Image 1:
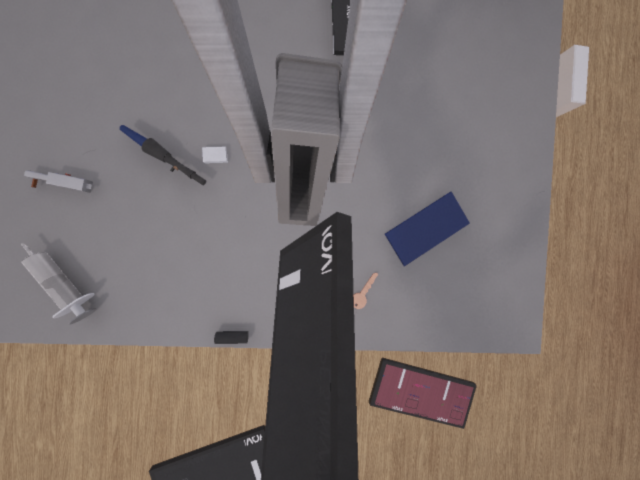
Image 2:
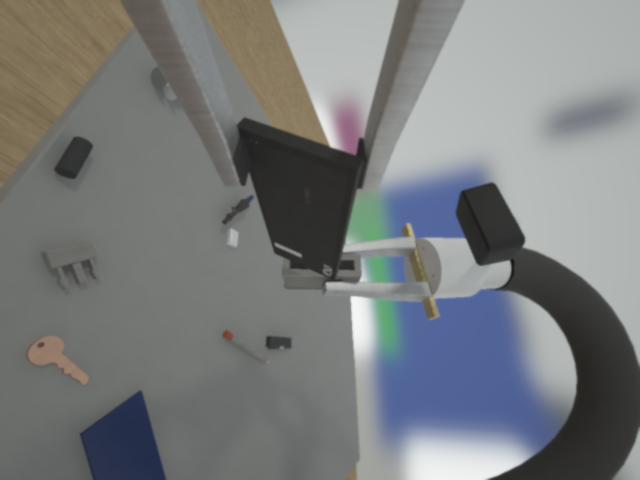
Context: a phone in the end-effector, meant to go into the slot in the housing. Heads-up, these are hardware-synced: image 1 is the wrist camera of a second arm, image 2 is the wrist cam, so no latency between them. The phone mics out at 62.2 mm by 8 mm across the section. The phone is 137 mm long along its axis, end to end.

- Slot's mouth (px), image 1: (300, 192)
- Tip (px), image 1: (309, 236)
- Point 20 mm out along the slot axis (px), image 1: (298, 228)
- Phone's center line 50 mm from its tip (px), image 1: (305, 335)
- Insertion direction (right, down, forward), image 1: [0.02, -0.93, 0.37]
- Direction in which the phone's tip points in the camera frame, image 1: [0.02, -0.93, 0.37]
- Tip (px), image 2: (305, 263)
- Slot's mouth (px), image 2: (322, 264)
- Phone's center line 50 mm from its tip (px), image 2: (303, 236)
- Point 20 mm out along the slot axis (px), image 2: (322, 255)
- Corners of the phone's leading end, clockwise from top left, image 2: (278, 246), (337, 273), (334, 280), (274, 253)
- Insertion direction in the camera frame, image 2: [-0.02, 0.49, 0.87]
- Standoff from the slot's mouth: 17 mm
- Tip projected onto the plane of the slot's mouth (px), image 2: (306, 270)
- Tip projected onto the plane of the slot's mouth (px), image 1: (310, 208)
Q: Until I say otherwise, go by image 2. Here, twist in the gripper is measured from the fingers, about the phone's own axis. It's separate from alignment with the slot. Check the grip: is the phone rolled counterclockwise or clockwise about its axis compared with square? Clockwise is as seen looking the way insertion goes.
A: Clockwise
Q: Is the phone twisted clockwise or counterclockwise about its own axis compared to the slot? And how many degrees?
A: Clockwise, 25 degrees
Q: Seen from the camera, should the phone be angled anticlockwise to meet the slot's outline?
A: Yes
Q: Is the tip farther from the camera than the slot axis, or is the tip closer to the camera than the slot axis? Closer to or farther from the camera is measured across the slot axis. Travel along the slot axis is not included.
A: Closer
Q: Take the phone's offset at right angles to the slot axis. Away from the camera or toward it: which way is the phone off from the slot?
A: toward
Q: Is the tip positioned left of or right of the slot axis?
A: Left
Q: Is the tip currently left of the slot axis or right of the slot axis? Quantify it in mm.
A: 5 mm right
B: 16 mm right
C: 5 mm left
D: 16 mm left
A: D
